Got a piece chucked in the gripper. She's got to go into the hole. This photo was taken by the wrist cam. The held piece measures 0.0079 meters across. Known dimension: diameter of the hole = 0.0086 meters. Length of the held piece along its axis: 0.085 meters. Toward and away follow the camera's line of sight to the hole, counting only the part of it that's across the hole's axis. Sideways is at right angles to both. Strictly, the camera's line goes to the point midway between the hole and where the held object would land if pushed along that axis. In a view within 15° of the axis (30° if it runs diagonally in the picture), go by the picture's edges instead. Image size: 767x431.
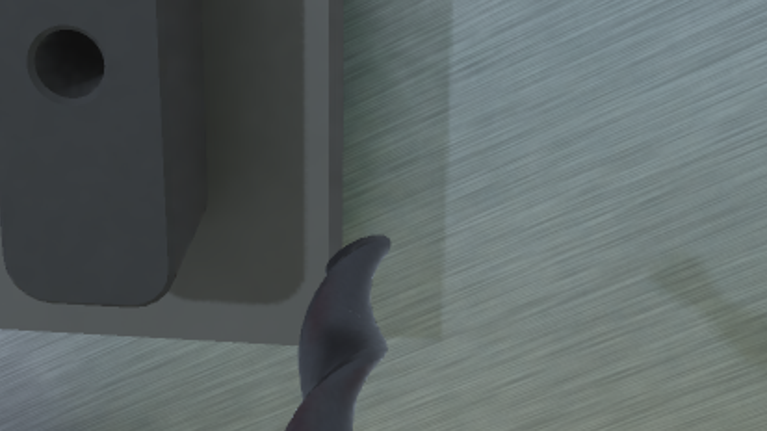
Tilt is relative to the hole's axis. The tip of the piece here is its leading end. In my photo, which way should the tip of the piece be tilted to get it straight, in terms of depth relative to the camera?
Away from the camera

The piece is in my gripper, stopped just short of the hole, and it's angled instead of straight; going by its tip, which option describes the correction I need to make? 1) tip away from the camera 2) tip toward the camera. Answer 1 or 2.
1

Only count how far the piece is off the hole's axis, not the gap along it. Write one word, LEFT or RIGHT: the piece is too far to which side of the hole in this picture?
RIGHT

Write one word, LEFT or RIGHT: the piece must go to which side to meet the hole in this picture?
LEFT

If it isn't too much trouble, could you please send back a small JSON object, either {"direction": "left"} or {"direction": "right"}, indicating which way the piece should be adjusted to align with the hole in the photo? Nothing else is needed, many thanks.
{"direction": "left"}
